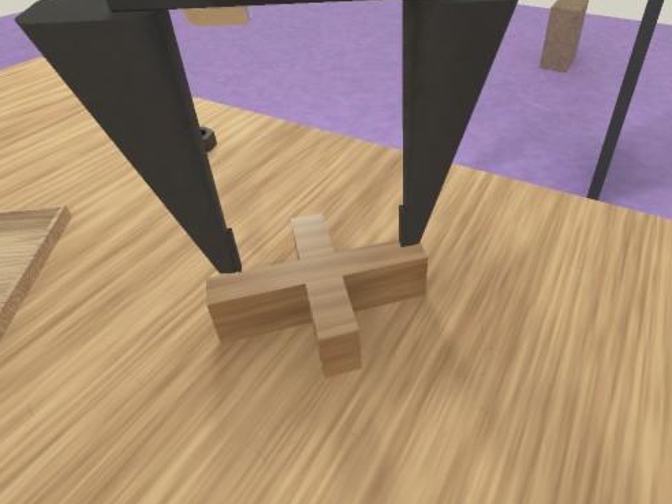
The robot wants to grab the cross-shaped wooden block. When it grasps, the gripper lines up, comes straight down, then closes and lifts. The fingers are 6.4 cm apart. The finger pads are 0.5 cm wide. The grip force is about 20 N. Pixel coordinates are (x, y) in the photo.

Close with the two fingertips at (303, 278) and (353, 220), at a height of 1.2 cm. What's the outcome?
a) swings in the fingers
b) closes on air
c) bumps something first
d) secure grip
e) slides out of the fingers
c
